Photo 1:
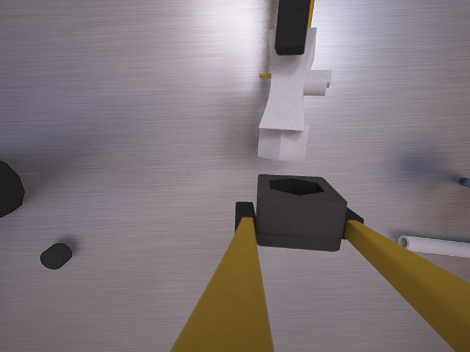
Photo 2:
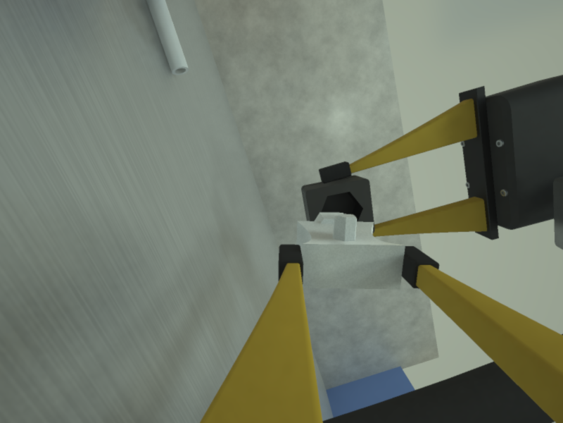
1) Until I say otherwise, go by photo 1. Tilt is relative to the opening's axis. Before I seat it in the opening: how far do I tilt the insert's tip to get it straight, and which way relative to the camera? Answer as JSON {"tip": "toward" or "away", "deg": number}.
{"tip": "away", "deg": 4}

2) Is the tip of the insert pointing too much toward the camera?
Yes

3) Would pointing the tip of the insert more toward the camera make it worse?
Yes

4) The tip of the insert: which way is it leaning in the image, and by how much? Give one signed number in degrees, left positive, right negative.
2°

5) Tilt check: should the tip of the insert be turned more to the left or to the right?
right

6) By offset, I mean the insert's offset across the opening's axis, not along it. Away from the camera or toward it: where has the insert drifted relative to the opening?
Away from it

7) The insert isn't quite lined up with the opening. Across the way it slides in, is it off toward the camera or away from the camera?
away

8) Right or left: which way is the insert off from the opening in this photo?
It's off to the left.

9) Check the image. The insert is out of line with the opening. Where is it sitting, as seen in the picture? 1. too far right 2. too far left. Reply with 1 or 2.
2

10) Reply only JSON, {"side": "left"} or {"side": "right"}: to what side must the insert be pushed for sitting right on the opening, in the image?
{"side": "right"}
